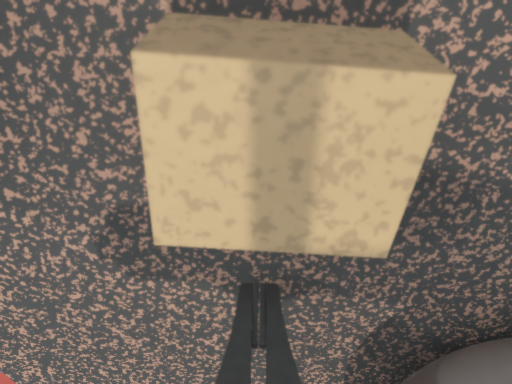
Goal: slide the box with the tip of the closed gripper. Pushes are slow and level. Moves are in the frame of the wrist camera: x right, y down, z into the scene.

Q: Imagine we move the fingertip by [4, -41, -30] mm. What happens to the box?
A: It slides along with almost no turn.
